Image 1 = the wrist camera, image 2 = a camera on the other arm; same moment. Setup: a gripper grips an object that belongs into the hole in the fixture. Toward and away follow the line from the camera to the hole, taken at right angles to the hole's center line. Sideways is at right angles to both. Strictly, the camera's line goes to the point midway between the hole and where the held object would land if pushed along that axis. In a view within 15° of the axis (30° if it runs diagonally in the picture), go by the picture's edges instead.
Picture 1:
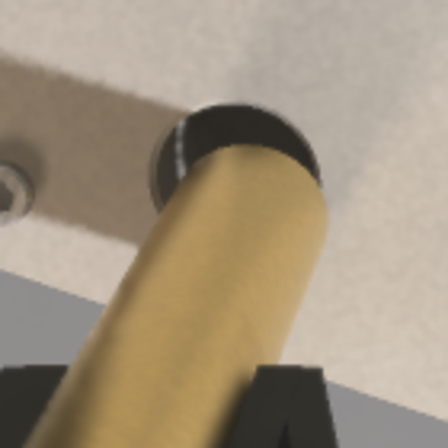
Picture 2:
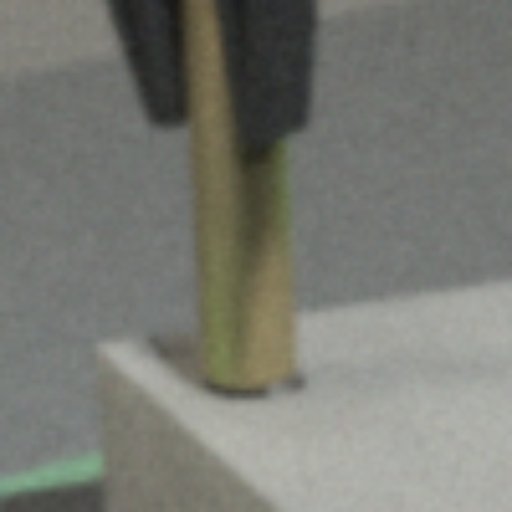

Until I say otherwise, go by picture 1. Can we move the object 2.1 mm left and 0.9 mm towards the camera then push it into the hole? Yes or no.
Yes. It's already straight, so go ahead.
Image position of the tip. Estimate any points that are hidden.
(251, 216)
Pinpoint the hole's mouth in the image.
(234, 181)
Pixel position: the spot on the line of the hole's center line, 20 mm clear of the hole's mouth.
(170, 294)
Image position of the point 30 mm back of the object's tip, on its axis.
(157, 409)
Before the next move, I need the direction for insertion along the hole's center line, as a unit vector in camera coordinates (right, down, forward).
[0.00, -0.30, 0.95]
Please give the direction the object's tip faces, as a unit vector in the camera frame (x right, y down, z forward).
[-0.01, -0.30, 0.95]
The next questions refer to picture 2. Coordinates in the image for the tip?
(249, 373)
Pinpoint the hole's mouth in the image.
(254, 381)
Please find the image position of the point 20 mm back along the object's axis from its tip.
(241, 195)
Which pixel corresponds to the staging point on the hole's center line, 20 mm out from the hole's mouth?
(245, 205)
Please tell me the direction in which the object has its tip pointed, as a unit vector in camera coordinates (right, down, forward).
[0.08, 0.97, 0.22]
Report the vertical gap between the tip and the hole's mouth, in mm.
1.7 mm
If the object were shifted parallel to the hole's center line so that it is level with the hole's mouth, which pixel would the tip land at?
(250, 388)
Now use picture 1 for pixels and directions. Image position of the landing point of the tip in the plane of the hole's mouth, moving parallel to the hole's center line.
(256, 206)
